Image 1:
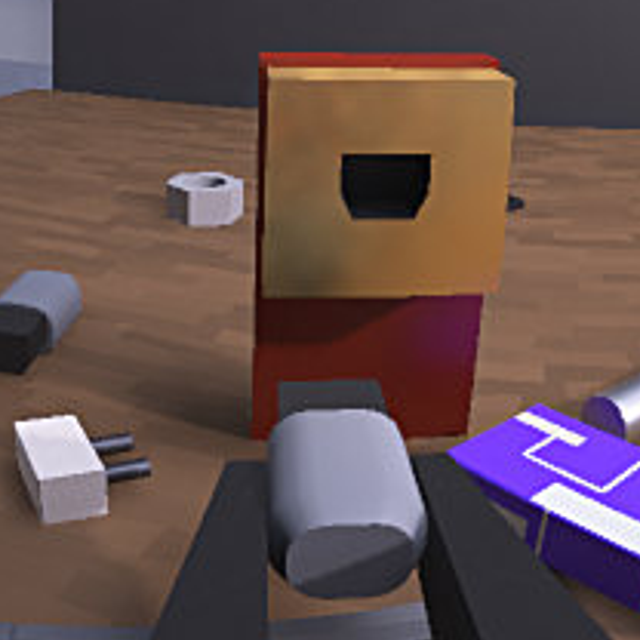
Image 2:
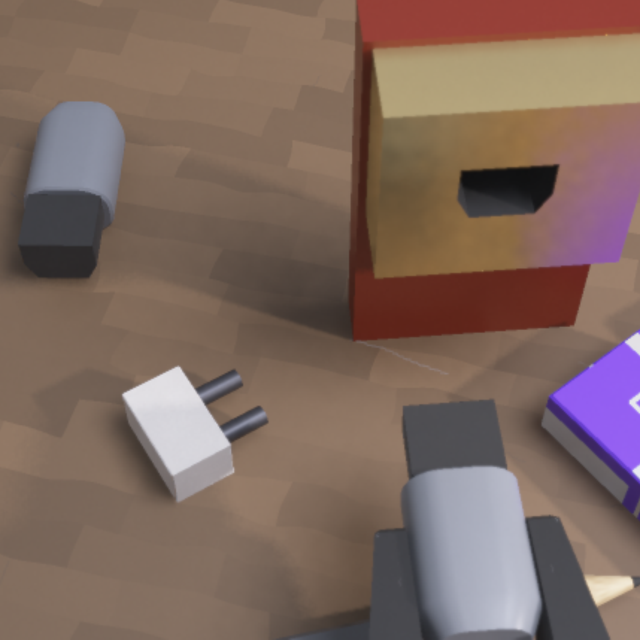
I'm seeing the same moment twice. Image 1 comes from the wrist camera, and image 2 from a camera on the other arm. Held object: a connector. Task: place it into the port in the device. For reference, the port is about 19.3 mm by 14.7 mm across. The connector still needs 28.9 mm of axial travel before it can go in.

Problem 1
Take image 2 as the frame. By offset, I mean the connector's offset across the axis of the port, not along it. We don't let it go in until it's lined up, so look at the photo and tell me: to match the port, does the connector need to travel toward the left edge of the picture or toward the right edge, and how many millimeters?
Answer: Toward the right edge, 20.3 mm

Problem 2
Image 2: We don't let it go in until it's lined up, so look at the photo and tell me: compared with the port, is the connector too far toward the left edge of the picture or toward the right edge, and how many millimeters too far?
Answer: Toward the left edge, 20.3 mm

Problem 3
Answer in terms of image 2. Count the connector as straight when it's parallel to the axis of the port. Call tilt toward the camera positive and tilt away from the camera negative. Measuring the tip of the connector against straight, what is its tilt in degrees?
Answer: -5°

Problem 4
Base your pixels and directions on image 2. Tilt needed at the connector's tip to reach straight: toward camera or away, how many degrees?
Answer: Toward, 5°

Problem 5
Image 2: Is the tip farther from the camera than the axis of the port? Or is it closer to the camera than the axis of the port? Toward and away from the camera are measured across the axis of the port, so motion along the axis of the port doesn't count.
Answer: farther

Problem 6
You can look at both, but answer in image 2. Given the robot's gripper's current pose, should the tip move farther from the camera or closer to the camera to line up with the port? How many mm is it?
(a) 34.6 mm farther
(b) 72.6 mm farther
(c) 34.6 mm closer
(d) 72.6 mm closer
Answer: c
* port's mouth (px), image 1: (385, 187)
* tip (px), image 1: (327, 412)
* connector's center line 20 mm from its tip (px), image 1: (335, 462)
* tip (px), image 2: (446, 421)
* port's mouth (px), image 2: (506, 192)
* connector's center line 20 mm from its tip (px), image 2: (460, 505)
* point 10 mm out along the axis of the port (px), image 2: (514, 231)
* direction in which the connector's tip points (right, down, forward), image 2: [-0.07, -0.75, 0.66]
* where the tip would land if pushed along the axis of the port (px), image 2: (428, 308)
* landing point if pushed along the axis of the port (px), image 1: (317, 346)
